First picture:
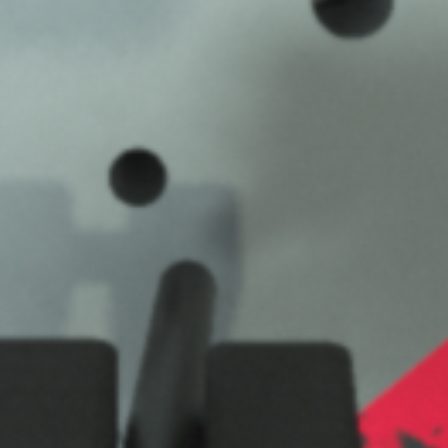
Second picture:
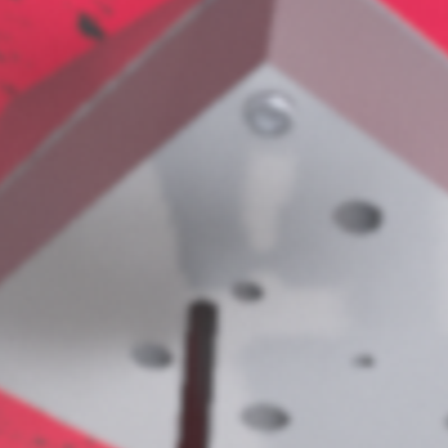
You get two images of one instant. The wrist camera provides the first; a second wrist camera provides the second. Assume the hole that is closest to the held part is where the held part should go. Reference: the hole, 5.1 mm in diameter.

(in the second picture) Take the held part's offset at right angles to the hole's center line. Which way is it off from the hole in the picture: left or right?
Left

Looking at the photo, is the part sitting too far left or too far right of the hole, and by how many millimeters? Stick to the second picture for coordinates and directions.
Too far left, 6 mm

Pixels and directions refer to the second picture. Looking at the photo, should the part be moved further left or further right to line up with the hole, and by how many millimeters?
Further right, 6 mm

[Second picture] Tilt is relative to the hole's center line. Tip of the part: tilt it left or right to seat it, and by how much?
Right by 3°

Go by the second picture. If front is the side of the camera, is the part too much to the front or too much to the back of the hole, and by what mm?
Too much to the front, 6 mm.

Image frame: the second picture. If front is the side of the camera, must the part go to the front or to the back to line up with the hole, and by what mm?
To the back, 6 mm.

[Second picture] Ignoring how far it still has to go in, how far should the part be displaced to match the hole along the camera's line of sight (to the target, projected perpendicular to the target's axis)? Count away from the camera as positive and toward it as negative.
+6 mm
